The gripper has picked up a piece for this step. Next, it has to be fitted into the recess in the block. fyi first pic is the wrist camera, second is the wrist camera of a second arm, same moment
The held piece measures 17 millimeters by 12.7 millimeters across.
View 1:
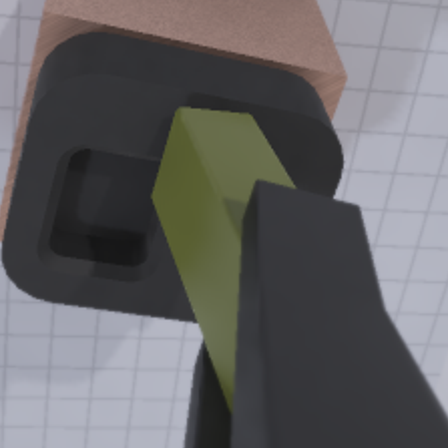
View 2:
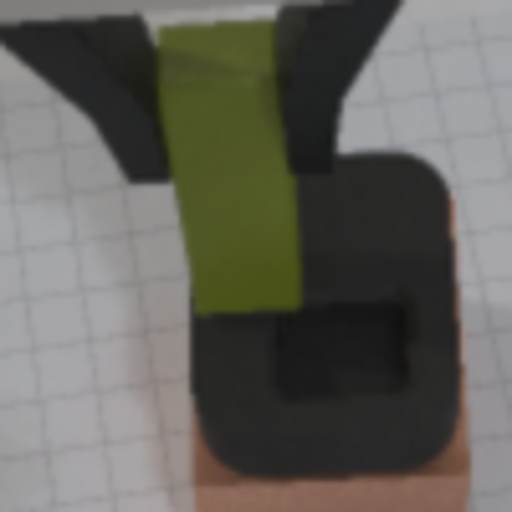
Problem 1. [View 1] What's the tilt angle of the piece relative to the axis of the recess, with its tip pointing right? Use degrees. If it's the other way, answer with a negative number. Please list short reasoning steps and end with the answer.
Tip at (200, 154)
20 mm back along its center line: (237, 232)
If it were straight, that would be at (212, 229)
The difference has a component of 25.5 px right
At about 7.26 px/mm, that's 25.5 / 7.26 = 3.5 mm
Its rear end leans asin(3.5 / 20) = 10° that way, so its tip points left
Final answer: -10
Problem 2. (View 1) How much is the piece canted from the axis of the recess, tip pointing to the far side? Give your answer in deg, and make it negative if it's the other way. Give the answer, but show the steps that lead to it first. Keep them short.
Tip at (200, 154)
20 mm back along its center line: (237, 232)
If it were straight, that would be at (212, 229)
The difference has a component of 6.5 px to the far side
At about 6.02 px/mm, that's 6.5 / 6.02 = 1.1 mm
Its rear end leans asin(1.1 / 20) = 3° that way, so its tip points to the near side
Final answer: -3
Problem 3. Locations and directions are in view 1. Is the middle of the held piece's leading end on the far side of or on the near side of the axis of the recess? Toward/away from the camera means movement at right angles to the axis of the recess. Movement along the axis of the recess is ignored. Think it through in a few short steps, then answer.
View 1: tip at (200, 154), recess at (109, 216)
View 2: tip at (248, 283), recess at (342, 343)
Let g be the gap along the axis, d the offset away from view 1's camera, and s the offset to the right in view 1
s ≈ 14.9 mm
In view 1 it looks -9.2 mm out along the axis: 0.56 g + 0.82 d - 0.07 s = -9.2
In view 2 it looks -14.2 mm across the axis (right is positive): 0.97 d - 0.26 s = -14.2
Solving: g = 1.0 mm, d = -10.6 mm
Final answer: Near side
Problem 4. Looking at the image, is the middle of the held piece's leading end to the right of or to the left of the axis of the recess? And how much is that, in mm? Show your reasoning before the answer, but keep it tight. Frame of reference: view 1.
Tip at (200, 154), recess at (109, 216)
Gap along the axis ≈ 1.2 mm
Pushed straight in, it lands at (200, 151)
Its miss has a component of 94.2 px right
Scale that way ≈ 6.33 px/mm
Offset = 94.2 / 6.33 = 14.9 mm
Final answer: Right, 14.9 mm
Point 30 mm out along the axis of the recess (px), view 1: (108, 347)
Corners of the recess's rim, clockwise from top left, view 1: (72, 151), (176, 170), (144, 275), (45, 260)
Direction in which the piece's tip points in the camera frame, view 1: [-0.31, -0.44, 0.84]
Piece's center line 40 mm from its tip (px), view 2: (223, 102)
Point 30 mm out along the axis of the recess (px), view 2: (334, 248)
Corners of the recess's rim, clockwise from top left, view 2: (276, 300), (406, 293), (410, 387), (278, 394)
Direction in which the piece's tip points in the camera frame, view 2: [0.07, 0.51, 0.86]
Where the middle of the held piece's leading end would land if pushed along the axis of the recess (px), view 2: (249, 287)
